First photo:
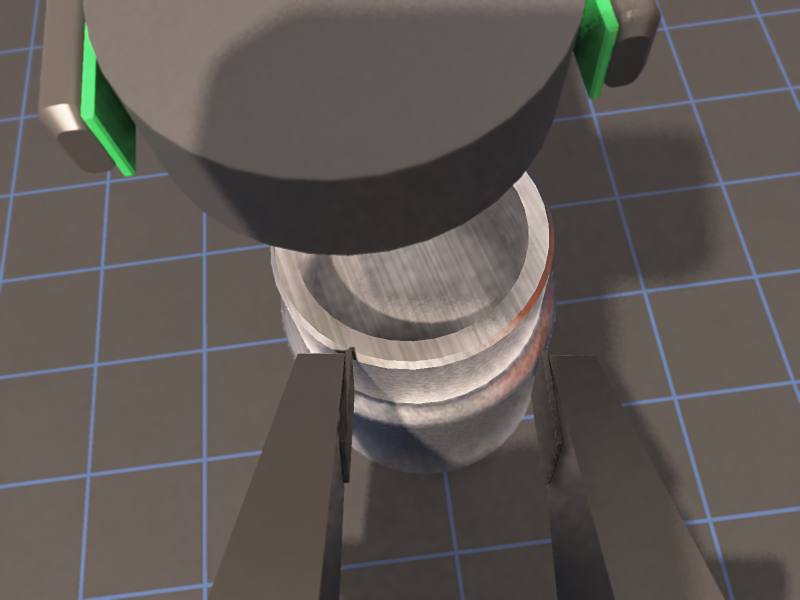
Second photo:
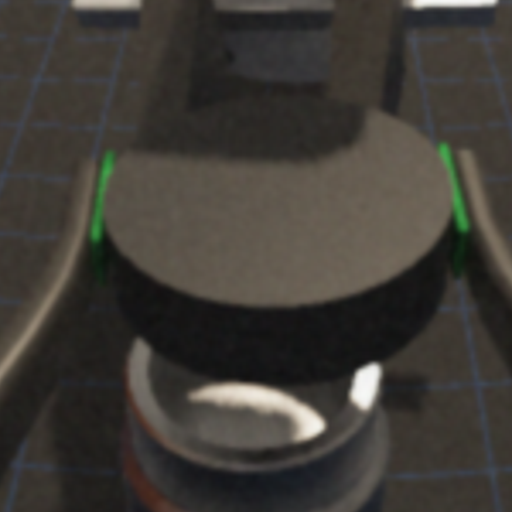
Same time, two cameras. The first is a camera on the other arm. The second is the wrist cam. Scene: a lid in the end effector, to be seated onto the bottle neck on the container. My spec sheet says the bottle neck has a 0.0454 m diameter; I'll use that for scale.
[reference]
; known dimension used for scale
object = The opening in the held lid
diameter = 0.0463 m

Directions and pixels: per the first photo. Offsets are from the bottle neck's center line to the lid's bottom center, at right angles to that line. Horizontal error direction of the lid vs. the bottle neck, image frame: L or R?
L
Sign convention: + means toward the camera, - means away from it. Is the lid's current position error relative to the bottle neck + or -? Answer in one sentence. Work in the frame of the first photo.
The error is -.
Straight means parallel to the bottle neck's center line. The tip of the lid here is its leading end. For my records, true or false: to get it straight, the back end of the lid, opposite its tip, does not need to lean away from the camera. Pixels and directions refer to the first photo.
False
